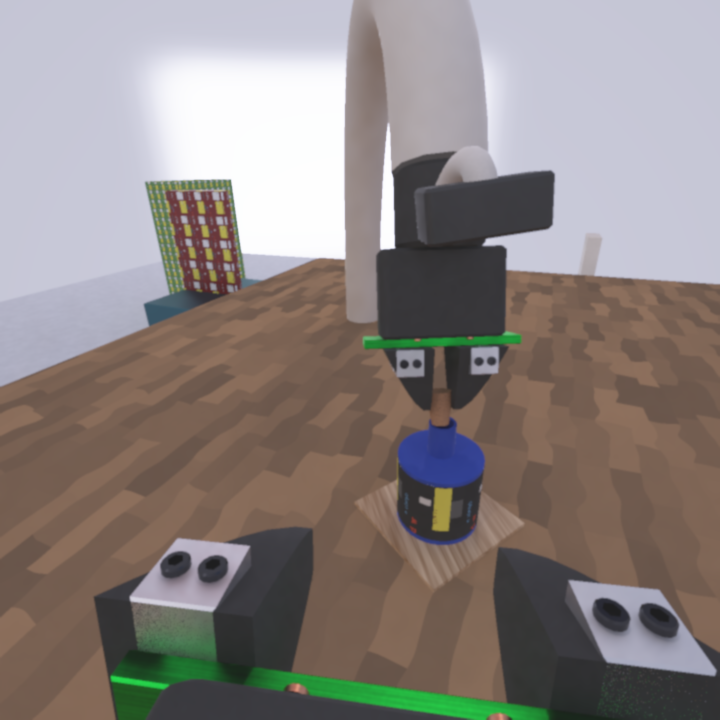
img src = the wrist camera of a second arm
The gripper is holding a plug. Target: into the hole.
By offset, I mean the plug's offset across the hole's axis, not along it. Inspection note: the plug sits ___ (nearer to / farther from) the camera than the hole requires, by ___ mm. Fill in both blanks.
Nearer to, 4.0 mm

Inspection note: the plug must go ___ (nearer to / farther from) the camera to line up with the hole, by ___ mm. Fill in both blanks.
Farther from, 4.0 mm

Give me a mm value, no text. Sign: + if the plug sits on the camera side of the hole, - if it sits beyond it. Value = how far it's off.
4.0

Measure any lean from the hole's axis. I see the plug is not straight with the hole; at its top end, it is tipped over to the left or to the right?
It is tipped to the left.

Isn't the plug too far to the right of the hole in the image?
No

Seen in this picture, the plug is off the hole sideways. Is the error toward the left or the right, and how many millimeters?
Toward the left, 1.8 mm

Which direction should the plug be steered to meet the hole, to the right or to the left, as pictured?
It should be steered to the right.

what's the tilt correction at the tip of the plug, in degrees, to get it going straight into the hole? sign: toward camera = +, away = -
-15.7°

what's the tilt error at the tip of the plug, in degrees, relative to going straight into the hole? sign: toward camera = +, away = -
+15.7°

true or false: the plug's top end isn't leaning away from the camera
false
